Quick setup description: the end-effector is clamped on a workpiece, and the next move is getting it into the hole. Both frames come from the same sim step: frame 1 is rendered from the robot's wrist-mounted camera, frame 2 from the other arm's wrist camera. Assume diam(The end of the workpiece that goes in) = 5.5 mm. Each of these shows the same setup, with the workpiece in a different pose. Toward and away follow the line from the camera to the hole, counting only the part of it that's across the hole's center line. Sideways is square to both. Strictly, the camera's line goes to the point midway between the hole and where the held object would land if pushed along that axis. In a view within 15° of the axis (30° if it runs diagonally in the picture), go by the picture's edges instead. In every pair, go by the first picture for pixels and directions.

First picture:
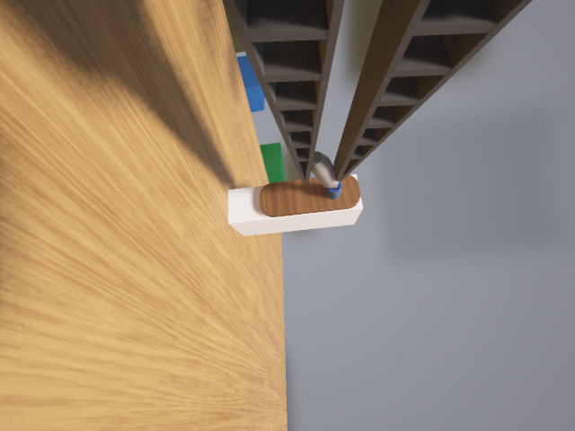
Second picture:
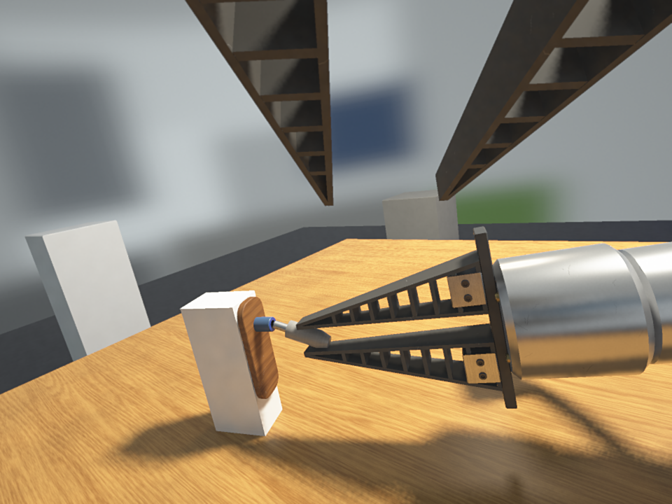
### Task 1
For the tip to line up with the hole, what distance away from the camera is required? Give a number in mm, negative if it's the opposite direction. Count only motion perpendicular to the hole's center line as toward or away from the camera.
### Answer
0.2
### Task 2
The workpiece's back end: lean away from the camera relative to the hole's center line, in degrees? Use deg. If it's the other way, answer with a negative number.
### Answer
-5
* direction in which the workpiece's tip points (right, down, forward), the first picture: [0.42, 0.26, 0.87]

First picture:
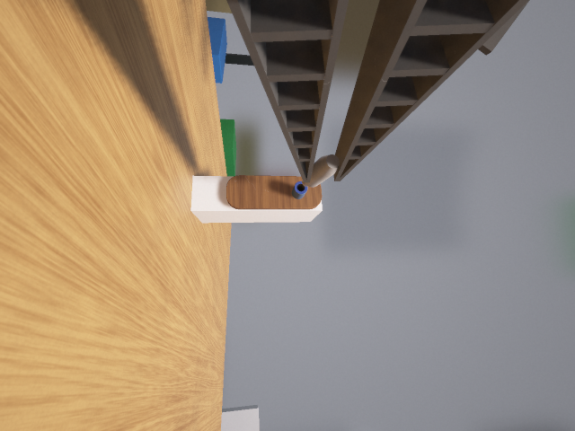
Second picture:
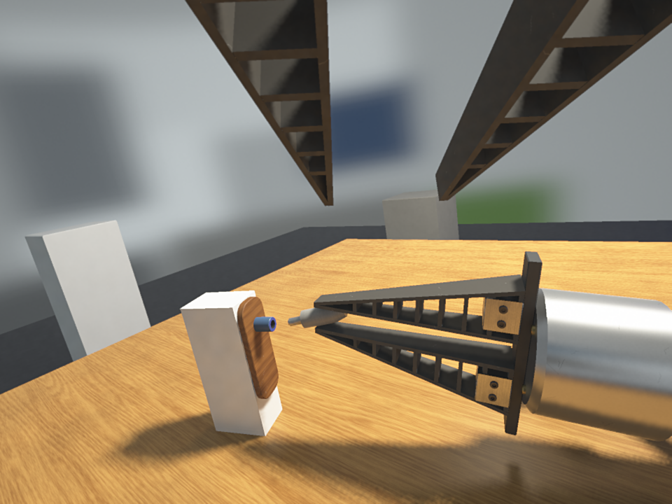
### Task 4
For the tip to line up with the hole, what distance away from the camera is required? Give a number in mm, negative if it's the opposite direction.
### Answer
0.6
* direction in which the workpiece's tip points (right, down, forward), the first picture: [-0.29, 0.16, 0.94]

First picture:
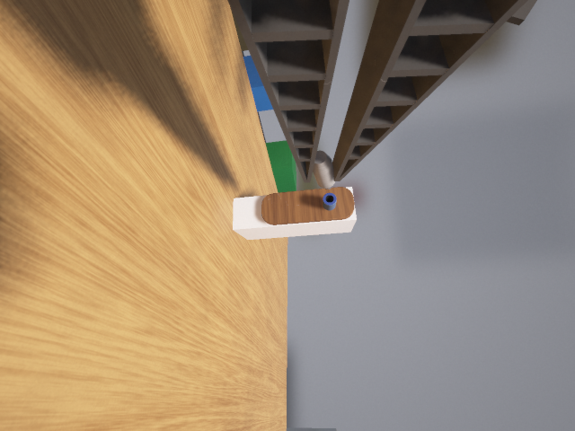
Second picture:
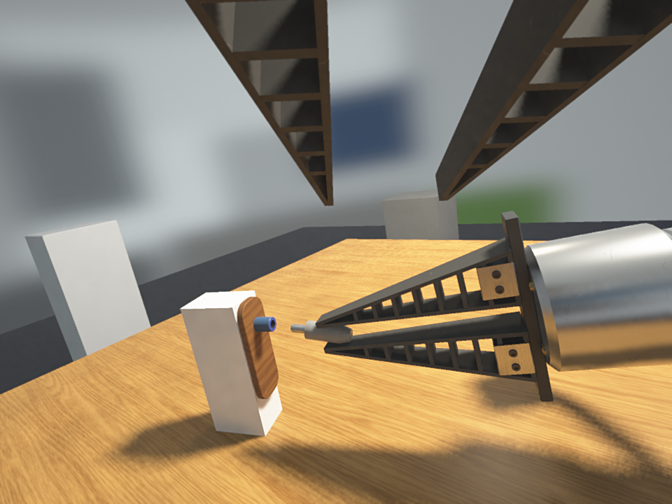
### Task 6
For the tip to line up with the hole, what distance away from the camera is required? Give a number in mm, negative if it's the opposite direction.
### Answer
-3.1
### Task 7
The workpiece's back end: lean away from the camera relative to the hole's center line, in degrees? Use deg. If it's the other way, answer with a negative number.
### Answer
-2
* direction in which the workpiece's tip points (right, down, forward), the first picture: [0.27, 0.27, 0.92]

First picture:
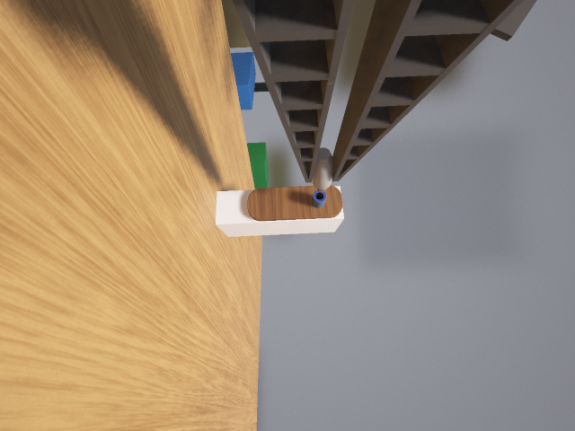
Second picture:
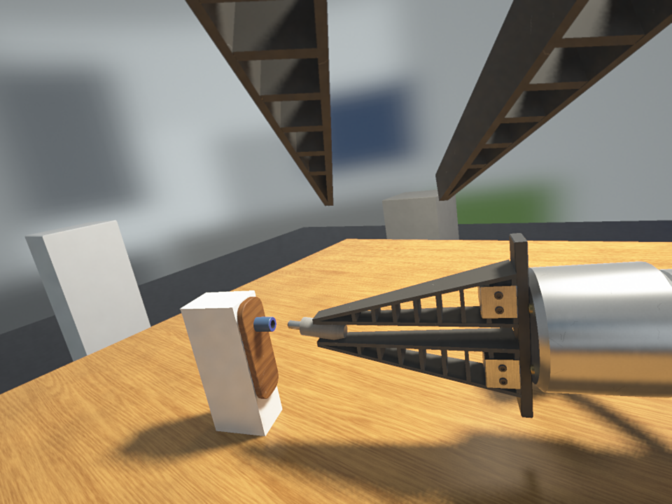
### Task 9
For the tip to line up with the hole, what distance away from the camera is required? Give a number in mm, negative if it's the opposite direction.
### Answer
0.1
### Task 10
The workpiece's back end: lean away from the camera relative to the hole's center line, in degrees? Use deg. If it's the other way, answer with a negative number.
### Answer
2
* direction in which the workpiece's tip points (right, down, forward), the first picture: [0.11, 0.37, 0.92]

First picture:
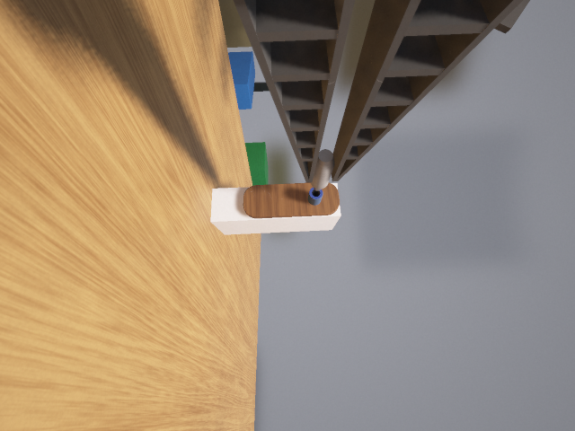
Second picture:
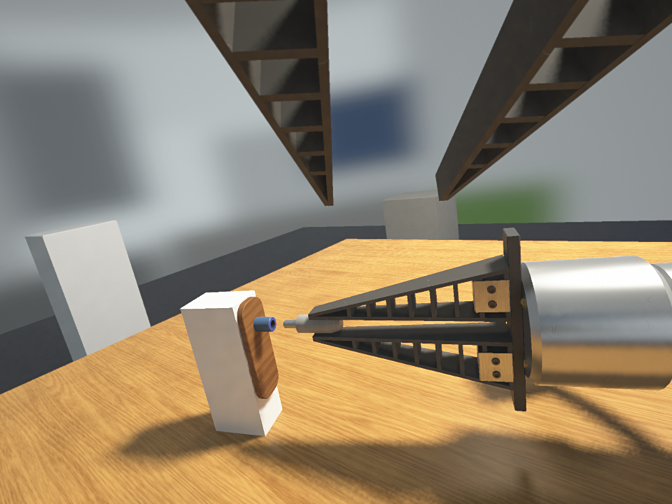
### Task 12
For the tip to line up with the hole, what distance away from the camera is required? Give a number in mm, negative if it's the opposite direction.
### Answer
0.0
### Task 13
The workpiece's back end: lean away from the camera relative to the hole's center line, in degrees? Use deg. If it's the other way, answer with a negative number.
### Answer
0
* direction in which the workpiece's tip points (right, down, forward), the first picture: [0.01, 0.31, 0.95]

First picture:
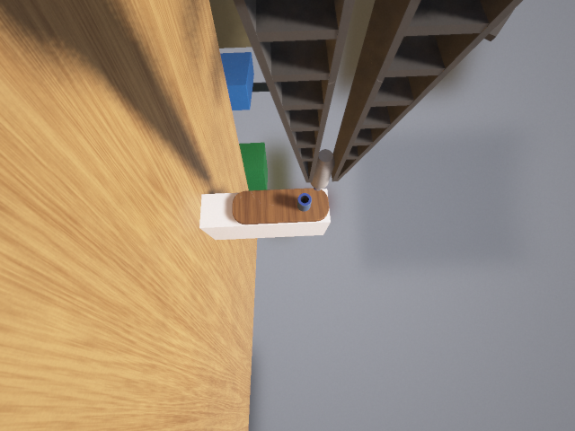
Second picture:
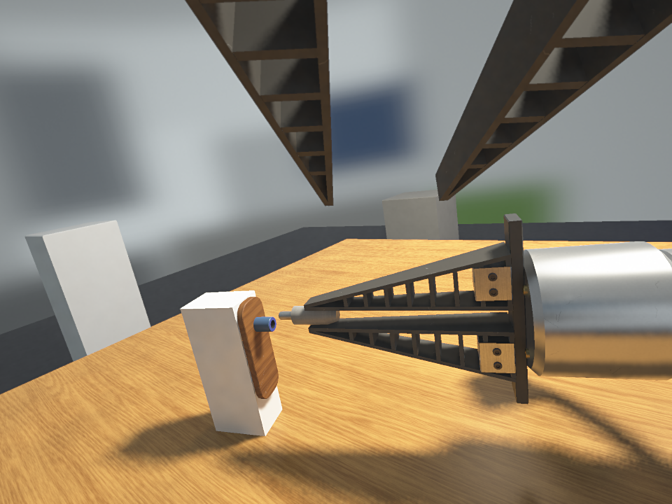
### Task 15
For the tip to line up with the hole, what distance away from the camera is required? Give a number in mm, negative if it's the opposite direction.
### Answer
-6.4
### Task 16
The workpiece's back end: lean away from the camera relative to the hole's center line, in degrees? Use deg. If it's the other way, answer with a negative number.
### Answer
0
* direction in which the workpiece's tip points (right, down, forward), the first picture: [0.01, 0.31, 0.95]
